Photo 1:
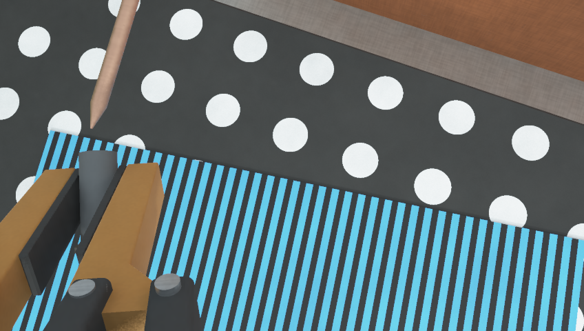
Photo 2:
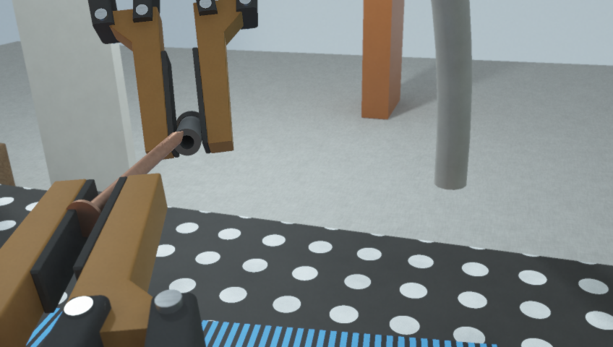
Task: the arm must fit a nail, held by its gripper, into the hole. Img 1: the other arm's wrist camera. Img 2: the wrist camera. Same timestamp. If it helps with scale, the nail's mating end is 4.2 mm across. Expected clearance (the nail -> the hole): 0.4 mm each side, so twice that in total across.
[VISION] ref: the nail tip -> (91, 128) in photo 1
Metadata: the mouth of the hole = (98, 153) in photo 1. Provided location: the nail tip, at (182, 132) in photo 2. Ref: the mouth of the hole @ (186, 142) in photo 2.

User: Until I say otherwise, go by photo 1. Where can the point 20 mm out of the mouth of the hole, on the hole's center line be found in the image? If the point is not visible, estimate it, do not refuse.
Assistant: (95, 79)
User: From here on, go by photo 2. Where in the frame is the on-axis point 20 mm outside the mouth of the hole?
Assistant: (182, 157)
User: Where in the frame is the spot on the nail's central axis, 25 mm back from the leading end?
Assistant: (152, 158)
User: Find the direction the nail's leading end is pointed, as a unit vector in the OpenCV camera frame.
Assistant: [0.16, -0.38, 0.91]
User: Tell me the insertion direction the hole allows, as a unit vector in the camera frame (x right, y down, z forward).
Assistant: [-0.12, -0.29, 0.95]
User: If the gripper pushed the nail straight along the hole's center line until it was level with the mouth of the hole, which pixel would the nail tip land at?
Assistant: (184, 128)
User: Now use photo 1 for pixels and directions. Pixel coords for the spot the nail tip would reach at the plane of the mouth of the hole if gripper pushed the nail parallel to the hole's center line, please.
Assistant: (91, 150)
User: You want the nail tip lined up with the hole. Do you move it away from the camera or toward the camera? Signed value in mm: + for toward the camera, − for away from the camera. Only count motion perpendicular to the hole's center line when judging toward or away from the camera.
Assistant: -4.7
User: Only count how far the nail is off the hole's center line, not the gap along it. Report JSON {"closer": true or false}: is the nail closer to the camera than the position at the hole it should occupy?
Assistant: {"closer": true}
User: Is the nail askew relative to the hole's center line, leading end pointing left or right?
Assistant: left
